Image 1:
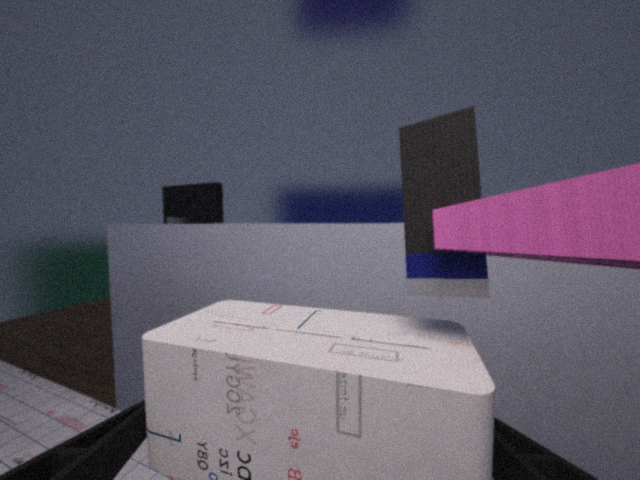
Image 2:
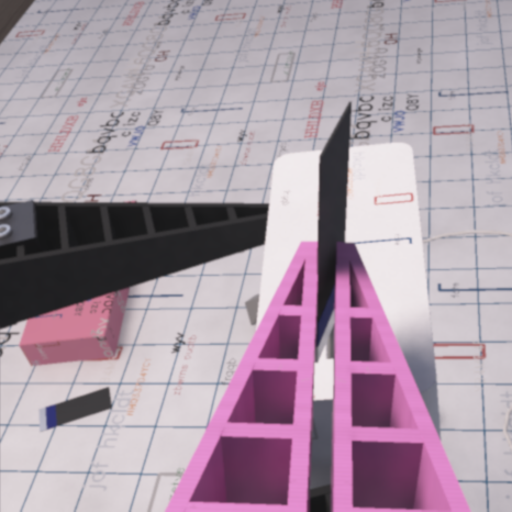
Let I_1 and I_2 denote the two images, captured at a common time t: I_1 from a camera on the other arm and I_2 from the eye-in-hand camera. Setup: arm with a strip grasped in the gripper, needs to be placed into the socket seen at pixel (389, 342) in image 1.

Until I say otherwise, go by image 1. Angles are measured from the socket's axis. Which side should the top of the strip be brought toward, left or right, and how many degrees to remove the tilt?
Right, 4°
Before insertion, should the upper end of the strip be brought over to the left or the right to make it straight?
right
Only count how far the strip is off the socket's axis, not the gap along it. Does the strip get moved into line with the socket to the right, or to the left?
left
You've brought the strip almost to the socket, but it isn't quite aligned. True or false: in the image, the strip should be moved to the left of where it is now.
True
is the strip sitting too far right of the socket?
yes
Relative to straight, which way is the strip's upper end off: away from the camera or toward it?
Its upper end is off away from the camera.
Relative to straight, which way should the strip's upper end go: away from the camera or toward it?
Its upper end should go toward the camera.
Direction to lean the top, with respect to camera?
Toward the camera.
